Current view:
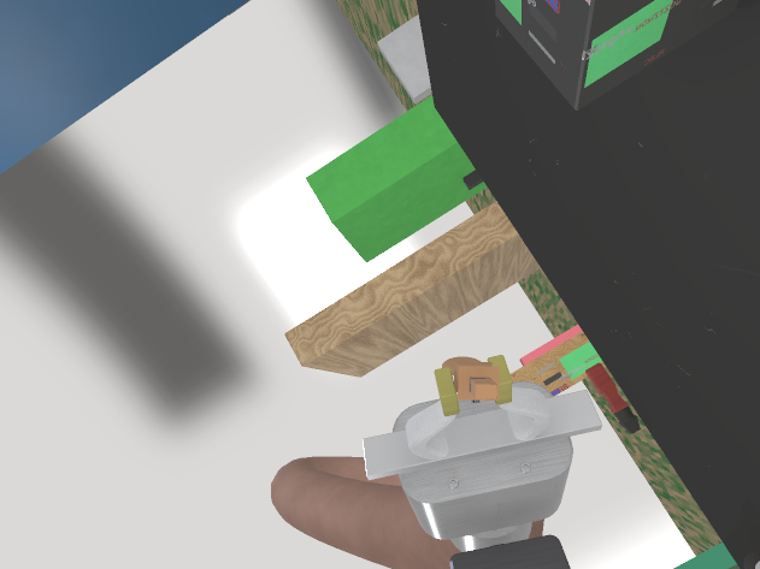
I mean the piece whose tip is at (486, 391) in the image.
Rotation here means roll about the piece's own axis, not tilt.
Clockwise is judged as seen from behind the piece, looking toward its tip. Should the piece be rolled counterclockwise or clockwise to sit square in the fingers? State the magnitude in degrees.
Clockwise, 14.1°

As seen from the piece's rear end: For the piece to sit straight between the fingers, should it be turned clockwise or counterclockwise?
Clockwise

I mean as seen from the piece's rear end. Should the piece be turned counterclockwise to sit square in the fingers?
No
